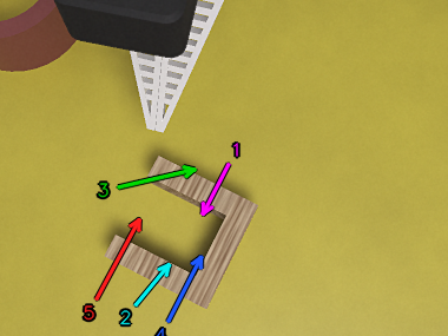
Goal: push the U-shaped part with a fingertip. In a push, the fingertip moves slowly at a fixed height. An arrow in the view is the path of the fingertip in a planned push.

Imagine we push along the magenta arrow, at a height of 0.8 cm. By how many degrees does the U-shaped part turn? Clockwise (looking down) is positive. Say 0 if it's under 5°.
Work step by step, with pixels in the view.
The push goes from (228, 164) to (203, 213).
In the view, it goes mostly down.
The center of mass is at (191, 237).
The push's line passes through the center of mass.
Pushing down, through the center of mass, slides it with almost no turn.
Answer: 0
